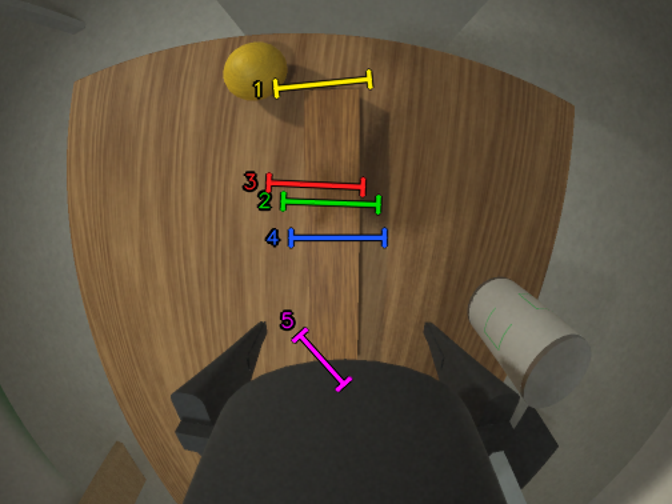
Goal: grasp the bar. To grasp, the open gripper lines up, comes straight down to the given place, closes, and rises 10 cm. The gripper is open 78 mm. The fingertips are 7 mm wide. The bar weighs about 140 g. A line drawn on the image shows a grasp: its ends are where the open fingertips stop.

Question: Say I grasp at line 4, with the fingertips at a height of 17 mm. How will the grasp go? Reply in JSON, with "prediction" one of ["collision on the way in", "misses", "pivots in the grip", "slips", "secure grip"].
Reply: {"prediction": "secure grip"}
